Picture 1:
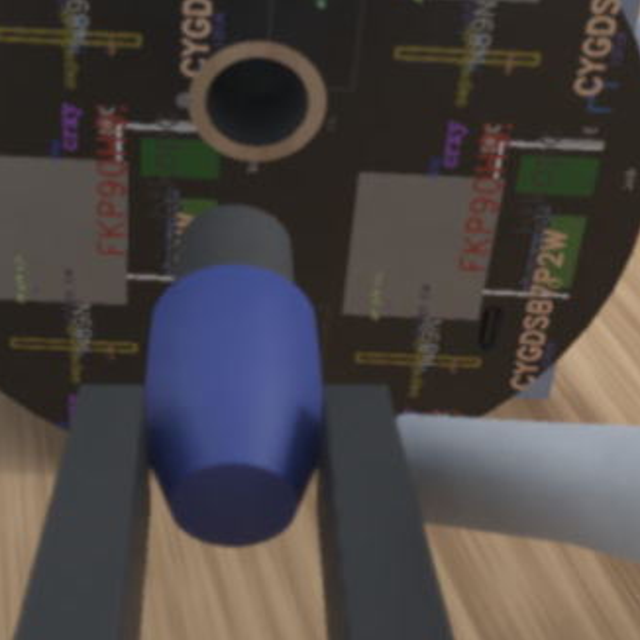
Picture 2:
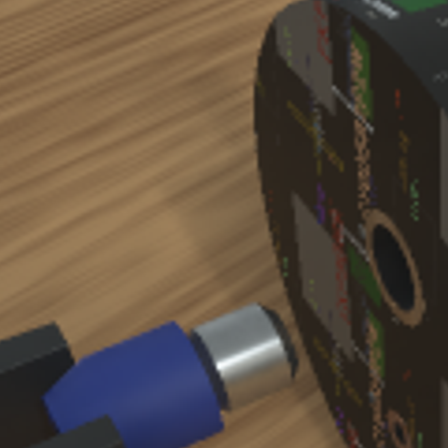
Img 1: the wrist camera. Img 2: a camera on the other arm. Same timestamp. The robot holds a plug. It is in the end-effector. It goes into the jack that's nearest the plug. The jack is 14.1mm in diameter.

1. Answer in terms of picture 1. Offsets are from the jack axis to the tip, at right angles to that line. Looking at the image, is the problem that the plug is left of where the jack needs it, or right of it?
It's left of it.

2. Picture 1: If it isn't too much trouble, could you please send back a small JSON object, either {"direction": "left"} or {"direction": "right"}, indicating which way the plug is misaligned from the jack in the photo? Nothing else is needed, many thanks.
{"direction": "left"}

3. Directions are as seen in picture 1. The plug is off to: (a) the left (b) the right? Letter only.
a

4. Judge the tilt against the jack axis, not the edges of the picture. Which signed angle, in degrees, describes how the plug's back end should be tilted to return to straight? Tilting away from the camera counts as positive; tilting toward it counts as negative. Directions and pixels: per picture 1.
-3°

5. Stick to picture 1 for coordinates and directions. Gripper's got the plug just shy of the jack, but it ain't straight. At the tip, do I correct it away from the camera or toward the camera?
Away

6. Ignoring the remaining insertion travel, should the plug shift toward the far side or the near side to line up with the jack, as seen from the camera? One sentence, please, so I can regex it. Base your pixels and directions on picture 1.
It should shift toward the near side.

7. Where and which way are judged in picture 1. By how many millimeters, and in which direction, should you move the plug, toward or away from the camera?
8.6 mm toward the camera

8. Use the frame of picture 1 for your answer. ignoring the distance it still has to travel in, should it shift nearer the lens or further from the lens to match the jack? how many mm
nearer the lens, 8.6 mm
